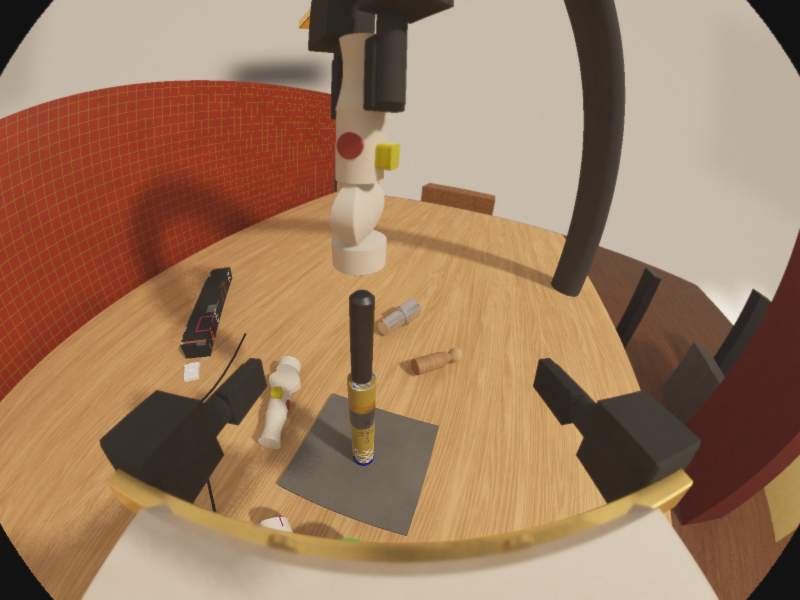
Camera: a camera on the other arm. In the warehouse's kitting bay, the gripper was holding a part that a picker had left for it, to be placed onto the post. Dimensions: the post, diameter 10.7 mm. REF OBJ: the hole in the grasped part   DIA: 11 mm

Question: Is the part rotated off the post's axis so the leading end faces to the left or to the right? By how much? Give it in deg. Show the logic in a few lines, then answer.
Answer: Leading end at [359, 262]
50 mm back along its center line: [360, 139]
If it were straight, that would be at [364, 138]
The difference has a component of 3.2 px to the left
At about 2.82 px/mm, that's 3.2 / 2.82 = 1.1 mm
Its back end leans asin(1.1 / 50) = 1° that way, so its leading end points to the right
Final answer: 1° right
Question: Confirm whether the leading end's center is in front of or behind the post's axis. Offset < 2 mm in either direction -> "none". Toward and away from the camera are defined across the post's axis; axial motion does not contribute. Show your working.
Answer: Leading end at [359, 262], post at [362, 293]
Gap along the axis ≈ 8.8 mm
Pushed straight on, it lands at [358, 280]
Its miss has a component of 13.3 px away from the viewer
Scale that way ≈ 1.23 px/mm
Offset = 13.3 / 1.23 = 10.8 mm
Final answer: Behind
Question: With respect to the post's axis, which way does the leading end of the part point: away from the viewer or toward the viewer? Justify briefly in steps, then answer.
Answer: If it were straight, the part would be seen about 64° from end-on
It's seen about 61° from end-on
Its back end leans 64 - 61 = 3° toward the viewer, so its leading end points away from the viewer
Final answer: Away
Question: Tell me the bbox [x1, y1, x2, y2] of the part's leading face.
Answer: [332, 250, 385, 275]
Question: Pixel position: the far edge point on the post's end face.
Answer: [362, 289]
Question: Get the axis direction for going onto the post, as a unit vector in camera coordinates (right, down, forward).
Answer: [-0.09, 0.84, 0.54]
